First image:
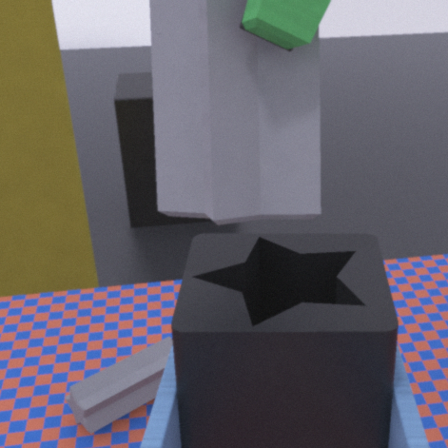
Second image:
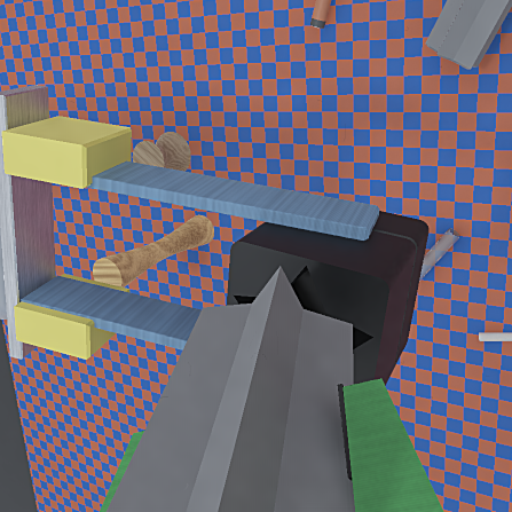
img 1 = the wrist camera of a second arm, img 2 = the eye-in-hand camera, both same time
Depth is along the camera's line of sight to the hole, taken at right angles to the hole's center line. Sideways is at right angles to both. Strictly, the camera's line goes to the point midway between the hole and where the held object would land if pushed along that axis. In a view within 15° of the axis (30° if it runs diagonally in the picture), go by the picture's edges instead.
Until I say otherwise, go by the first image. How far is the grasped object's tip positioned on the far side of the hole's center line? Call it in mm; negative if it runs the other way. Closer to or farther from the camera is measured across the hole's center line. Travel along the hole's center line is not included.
-0.1

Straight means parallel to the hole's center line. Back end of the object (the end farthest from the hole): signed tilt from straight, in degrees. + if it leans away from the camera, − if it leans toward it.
17.8°

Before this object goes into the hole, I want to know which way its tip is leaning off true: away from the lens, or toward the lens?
Toward the lens

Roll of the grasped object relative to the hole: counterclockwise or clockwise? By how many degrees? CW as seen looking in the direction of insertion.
Counterclockwise, 1.8°

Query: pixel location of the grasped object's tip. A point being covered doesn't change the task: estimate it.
(246, 214)

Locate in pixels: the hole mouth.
(285, 276)

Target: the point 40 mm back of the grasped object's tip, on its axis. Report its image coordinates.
(241, 29)

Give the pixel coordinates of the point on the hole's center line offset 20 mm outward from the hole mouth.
(285, 197)

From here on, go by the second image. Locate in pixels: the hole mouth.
(297, 336)

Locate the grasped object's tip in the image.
(275, 334)

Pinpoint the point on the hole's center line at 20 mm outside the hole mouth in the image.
(267, 372)

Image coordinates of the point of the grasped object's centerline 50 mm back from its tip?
(245, 475)

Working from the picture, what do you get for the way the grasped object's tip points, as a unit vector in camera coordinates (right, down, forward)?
[0.13, -0.34, 0.93]

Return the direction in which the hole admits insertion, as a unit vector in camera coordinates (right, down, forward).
[0.42, -0.30, 0.85]

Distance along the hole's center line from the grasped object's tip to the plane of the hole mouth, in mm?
16.1 mm

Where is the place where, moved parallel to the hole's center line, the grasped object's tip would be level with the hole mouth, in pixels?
(299, 308)

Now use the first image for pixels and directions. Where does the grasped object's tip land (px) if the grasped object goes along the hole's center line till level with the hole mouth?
(247, 277)
